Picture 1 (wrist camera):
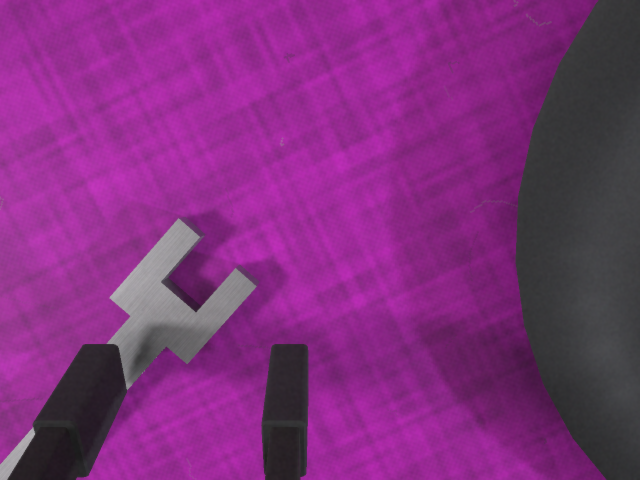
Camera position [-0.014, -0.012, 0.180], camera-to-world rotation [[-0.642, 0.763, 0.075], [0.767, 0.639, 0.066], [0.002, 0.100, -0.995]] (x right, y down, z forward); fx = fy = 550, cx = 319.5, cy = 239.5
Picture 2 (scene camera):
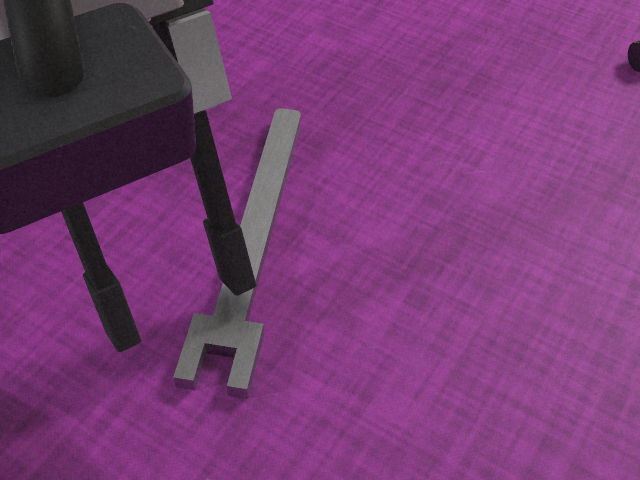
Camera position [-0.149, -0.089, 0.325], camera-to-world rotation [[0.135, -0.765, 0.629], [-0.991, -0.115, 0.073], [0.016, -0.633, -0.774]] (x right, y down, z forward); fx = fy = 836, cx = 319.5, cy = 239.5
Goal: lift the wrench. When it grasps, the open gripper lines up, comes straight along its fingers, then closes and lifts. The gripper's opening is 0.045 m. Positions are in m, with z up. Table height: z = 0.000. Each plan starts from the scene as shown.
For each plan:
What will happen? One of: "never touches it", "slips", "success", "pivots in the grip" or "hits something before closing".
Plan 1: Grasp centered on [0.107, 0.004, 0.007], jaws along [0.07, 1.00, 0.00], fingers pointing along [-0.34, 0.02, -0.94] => hits something before closing
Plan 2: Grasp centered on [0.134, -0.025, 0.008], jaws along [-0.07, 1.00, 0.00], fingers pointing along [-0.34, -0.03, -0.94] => success
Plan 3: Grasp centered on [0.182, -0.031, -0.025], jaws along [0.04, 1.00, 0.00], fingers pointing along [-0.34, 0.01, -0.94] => hits something before closing
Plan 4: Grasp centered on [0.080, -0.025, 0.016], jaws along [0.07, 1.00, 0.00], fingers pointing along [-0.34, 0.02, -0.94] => never touches it
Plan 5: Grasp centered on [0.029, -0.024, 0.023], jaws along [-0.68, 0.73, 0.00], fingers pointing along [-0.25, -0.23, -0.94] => never touches it
